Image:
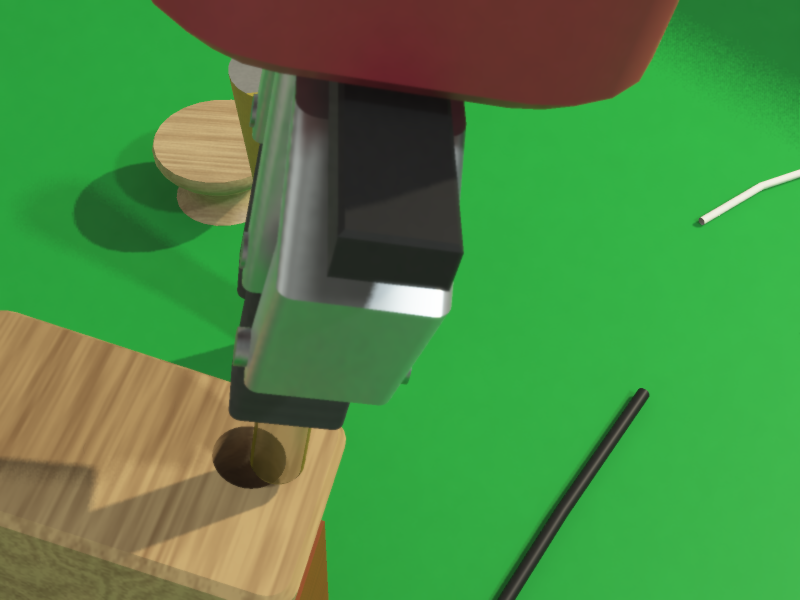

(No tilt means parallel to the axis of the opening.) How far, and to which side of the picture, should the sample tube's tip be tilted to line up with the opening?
3° to the left
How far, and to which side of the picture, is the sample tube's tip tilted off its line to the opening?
3° to the right
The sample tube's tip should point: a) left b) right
a
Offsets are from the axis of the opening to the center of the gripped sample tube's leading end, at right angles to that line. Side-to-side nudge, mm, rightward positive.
-4.8 mm
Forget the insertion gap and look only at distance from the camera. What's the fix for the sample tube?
Move it away from the camera.
